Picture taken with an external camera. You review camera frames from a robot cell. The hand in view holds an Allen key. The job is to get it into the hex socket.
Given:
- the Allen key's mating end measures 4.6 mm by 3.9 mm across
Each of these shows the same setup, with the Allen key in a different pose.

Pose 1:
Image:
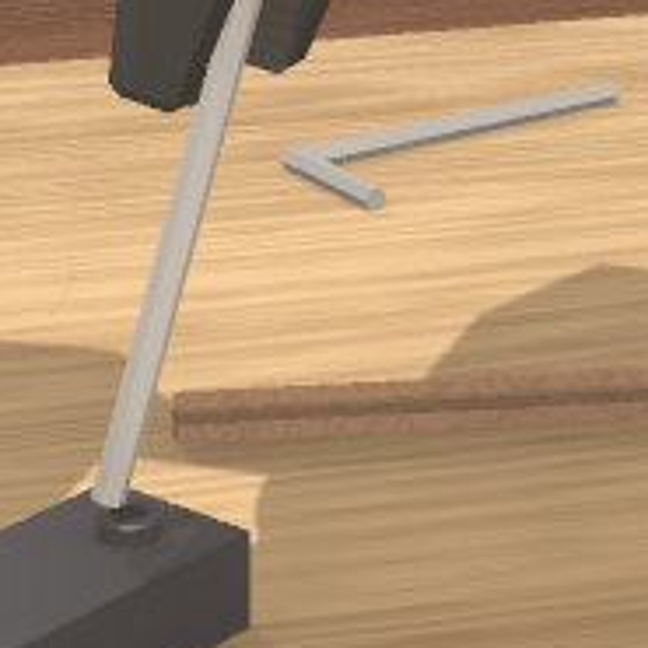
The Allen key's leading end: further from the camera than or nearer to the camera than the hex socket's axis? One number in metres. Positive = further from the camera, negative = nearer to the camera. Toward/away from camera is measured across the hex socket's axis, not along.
-0.002
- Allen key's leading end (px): [107, 502]

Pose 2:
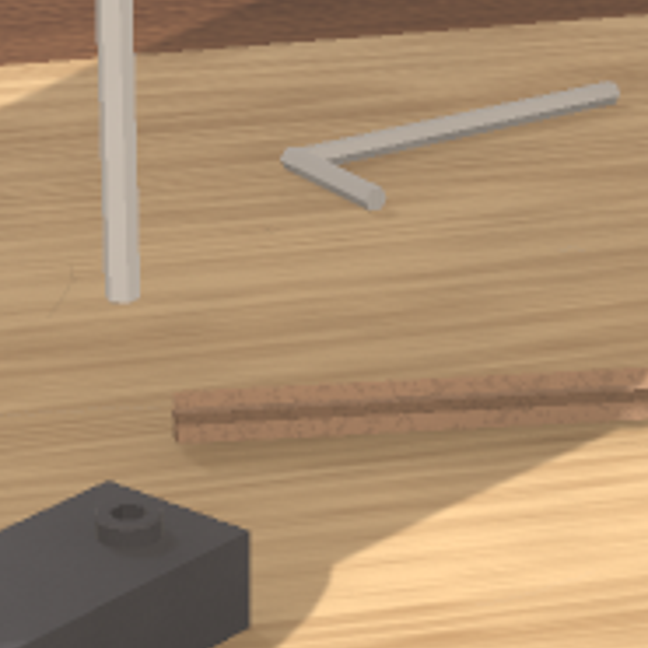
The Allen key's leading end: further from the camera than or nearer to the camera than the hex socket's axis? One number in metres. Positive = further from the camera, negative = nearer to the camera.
0.000
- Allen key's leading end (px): [122, 298]

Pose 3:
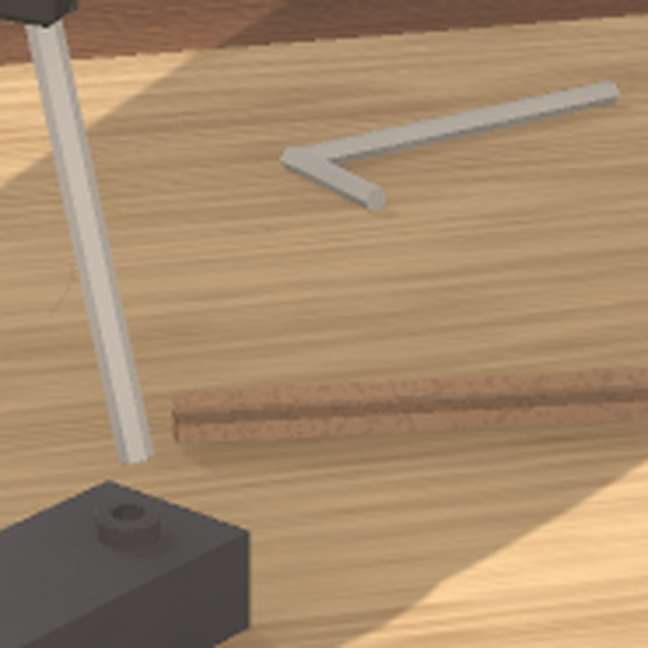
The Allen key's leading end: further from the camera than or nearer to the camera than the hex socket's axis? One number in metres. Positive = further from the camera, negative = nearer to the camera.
-0.001
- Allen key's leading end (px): [137, 460]

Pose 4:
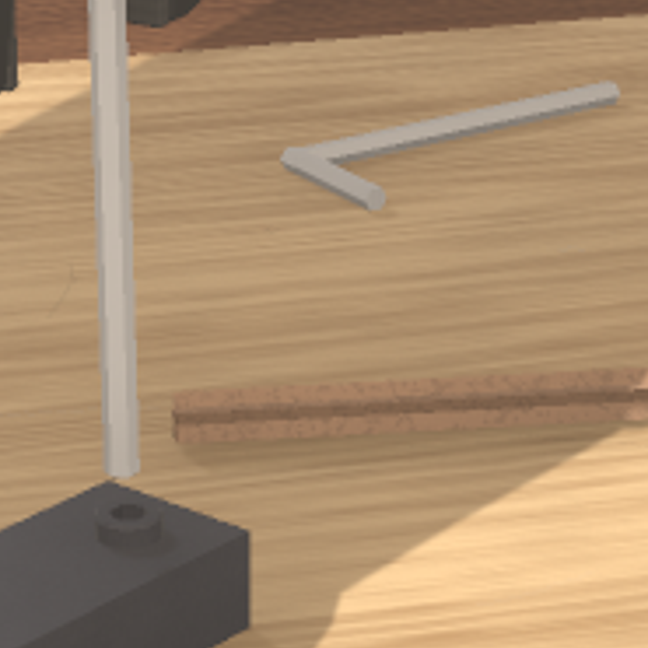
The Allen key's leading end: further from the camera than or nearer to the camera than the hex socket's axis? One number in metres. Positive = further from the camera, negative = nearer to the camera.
-0.001
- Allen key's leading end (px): [121, 472]

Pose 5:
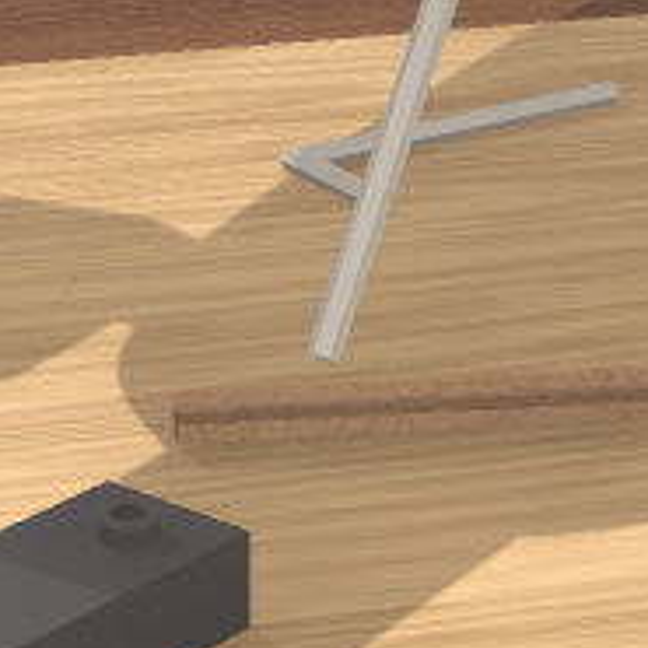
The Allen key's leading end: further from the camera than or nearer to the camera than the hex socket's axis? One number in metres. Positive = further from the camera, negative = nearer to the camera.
0.014
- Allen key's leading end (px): [321, 358]

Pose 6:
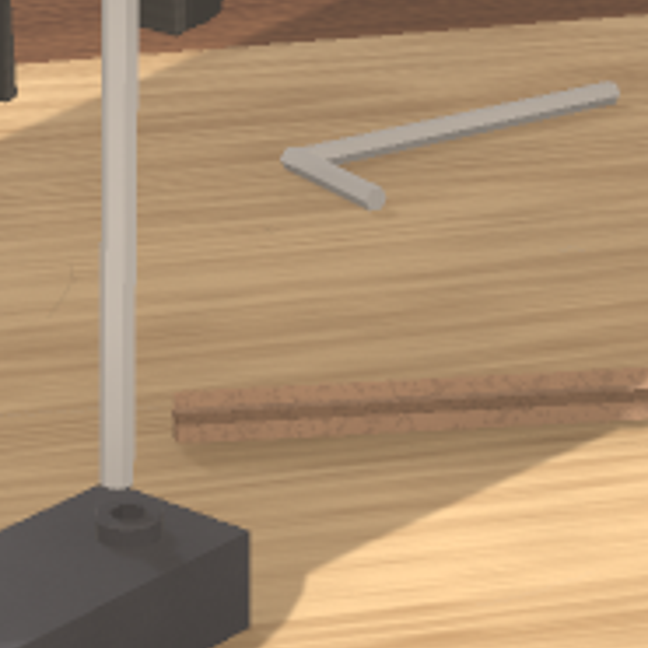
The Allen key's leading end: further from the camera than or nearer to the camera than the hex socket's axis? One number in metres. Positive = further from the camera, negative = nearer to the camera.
0.002
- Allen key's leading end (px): [116, 484]

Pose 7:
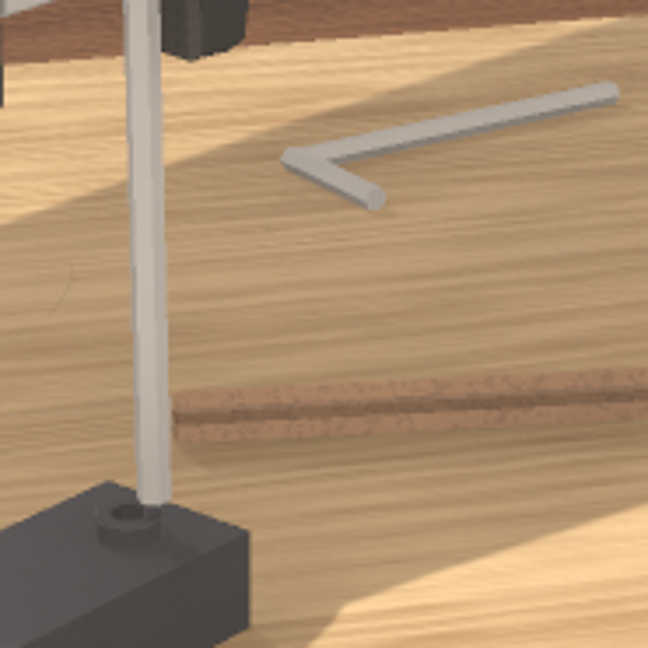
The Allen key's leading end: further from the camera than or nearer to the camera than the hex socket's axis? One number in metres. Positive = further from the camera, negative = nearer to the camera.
0.000
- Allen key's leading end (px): [154, 500]

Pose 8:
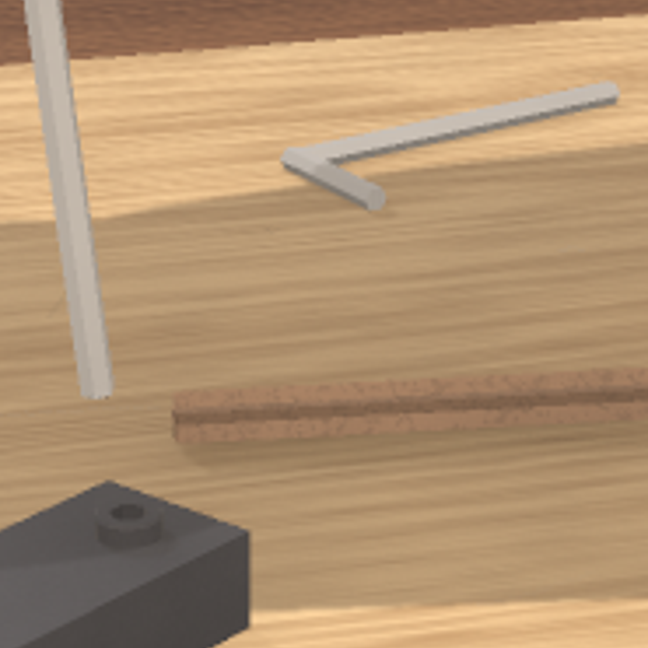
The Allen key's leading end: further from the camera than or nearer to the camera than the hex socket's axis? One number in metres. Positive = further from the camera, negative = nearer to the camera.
0.003
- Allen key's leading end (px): [98, 393]
